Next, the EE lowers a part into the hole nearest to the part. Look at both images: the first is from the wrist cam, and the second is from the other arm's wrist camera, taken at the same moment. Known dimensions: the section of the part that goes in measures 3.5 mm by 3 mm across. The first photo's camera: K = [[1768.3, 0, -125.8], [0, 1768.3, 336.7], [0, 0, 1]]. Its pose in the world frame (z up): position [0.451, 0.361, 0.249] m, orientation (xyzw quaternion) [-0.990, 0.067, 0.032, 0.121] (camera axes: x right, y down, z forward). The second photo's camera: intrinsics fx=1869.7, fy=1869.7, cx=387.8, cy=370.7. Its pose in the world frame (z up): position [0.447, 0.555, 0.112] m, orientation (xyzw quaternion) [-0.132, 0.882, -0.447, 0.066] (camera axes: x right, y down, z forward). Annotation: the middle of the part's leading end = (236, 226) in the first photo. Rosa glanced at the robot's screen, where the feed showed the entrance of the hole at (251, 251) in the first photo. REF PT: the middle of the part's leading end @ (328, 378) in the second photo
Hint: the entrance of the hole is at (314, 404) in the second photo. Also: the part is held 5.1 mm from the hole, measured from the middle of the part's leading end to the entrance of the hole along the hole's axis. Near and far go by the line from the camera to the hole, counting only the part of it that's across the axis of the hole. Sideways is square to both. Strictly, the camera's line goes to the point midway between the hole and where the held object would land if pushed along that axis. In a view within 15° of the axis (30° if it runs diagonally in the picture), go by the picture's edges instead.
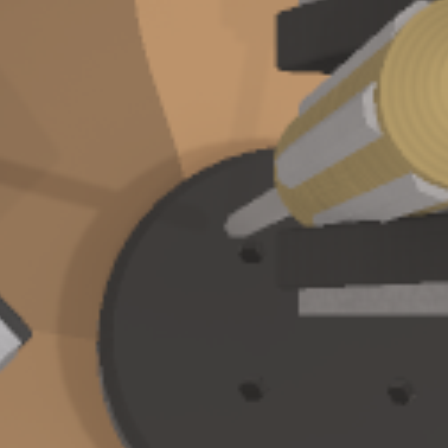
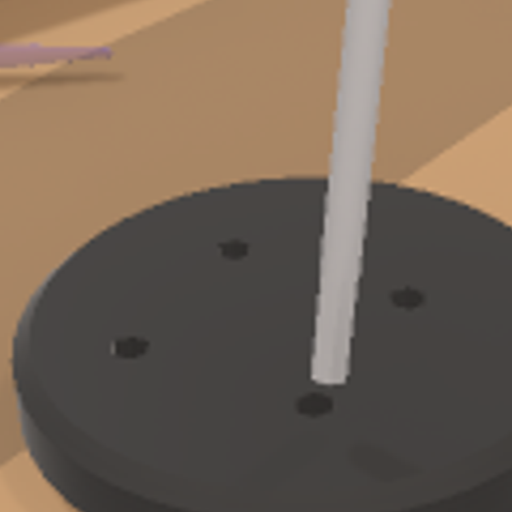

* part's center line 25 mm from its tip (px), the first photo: (259, 213)
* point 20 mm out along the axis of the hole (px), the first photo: (271, 207)
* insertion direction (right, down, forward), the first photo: [0.08, 0.24, 0.97]
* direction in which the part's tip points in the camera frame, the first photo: [0.09, 0.00, 1.00]
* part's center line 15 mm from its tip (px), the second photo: (345, 220)
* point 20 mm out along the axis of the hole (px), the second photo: (308, 218)
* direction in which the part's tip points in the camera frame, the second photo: [-0.11, 0.91, 0.41]
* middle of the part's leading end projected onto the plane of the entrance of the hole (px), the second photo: (329, 424)
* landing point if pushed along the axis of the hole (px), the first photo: (232, 237)

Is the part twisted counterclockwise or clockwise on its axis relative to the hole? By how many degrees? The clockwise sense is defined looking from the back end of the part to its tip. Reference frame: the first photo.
Can't tell exactly from this view: probably between 10 degrees clockwise and 23 degrees counterclockwise. I'd look again from closer, or from another side.

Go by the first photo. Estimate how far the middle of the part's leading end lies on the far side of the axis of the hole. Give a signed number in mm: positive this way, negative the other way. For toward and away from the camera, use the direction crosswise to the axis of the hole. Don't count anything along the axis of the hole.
0.9

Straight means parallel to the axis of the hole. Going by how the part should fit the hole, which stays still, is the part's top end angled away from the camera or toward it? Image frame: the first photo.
The top end is angled 13 degrees toward the camera.
